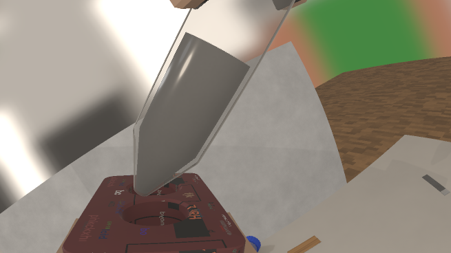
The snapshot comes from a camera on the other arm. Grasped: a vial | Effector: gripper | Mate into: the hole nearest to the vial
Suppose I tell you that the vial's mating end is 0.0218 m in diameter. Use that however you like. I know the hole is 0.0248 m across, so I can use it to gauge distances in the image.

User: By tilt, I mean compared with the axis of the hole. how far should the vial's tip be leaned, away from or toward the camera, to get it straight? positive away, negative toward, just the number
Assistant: -22°
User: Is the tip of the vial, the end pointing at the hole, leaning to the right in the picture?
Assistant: No
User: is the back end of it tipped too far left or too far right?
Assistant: right
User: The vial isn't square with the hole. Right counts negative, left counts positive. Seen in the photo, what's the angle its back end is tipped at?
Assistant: -26°
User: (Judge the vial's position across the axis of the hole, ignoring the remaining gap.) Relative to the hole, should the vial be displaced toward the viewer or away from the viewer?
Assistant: Away from the viewer
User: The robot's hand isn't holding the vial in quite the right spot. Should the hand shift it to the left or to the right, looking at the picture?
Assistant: It should shift it to the right.
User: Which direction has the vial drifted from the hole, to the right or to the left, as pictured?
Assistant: It has drifted to the left.
